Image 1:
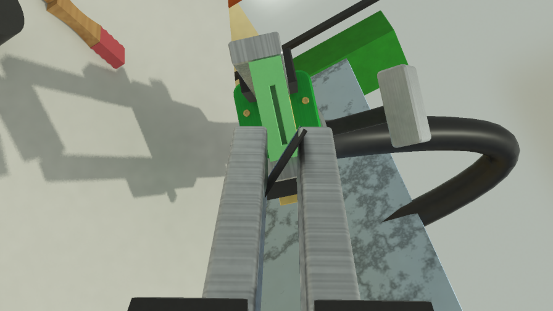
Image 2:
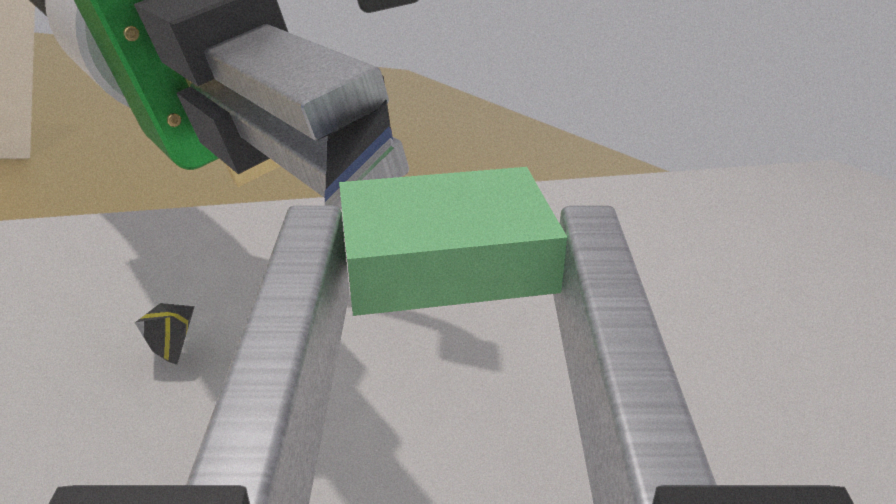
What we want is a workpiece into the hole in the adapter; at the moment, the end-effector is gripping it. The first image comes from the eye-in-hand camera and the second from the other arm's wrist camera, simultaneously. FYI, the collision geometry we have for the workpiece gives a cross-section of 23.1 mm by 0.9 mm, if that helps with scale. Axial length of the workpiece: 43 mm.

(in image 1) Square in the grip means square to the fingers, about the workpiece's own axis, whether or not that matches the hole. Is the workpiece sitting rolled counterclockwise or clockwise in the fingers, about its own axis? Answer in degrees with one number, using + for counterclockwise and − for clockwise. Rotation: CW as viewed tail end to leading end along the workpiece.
-32
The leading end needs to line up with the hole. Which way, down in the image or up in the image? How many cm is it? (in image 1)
Up, 1.33 cm
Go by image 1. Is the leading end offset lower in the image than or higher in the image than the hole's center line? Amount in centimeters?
Lower, 1.33 cm
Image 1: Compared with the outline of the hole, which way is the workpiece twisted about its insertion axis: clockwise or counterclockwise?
It's twisted clockwise.
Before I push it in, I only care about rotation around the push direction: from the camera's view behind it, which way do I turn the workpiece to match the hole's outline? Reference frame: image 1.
Counterclockwise
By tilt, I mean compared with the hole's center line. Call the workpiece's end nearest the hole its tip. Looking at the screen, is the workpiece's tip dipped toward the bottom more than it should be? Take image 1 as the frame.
Yes
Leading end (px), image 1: (284,151)
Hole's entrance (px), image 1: (278,115)
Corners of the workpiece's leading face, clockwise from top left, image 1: (299,125), (301,127), (269,177), (267,176)
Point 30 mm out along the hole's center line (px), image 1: (276,120)
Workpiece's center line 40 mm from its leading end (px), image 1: (285,163)
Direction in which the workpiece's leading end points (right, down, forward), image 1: [0.01, -0.09, 1.00]
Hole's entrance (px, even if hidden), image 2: (423,198)
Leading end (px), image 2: (358,180)
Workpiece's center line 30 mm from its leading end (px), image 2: (355,124)
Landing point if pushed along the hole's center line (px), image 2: (362,204)
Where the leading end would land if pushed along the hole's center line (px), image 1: (284,147)
